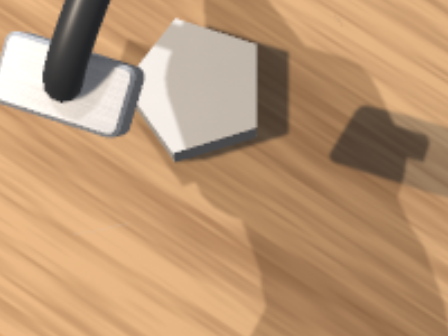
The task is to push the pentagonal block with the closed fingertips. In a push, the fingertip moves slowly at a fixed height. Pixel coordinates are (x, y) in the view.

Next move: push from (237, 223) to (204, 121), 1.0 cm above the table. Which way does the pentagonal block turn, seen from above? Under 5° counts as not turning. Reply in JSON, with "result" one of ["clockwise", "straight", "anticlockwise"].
{"result": "straight"}
